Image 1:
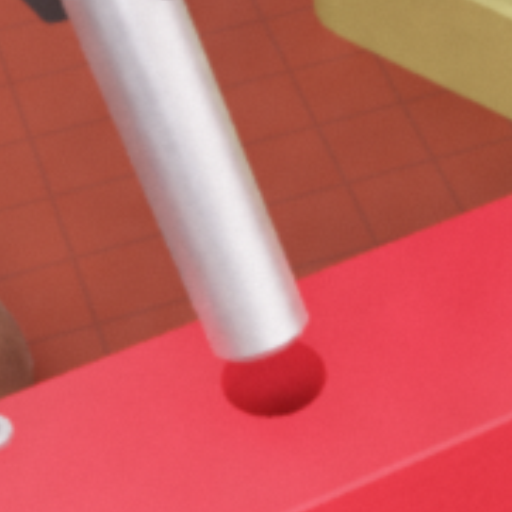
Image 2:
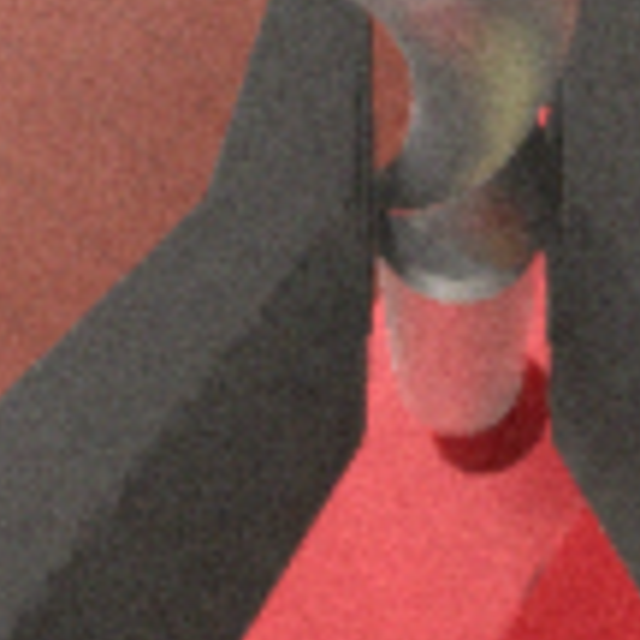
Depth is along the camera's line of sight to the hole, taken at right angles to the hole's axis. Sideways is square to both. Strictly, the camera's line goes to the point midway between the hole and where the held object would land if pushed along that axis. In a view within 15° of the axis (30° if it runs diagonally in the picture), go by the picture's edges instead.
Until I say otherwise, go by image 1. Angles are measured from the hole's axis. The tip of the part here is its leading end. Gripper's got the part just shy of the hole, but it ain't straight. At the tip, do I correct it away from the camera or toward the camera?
Away
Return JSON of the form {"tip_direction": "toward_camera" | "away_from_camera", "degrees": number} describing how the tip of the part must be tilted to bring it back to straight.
{"tip_direction": "away_from_camera", "degrees": 27}
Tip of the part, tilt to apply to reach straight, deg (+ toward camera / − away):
-27°
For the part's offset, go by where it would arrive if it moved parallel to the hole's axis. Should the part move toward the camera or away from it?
away
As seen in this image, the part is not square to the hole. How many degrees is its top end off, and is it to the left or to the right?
13 degrees, to the left
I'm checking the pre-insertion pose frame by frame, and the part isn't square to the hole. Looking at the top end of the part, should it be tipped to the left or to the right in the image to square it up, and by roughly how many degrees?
To the right, about 13°
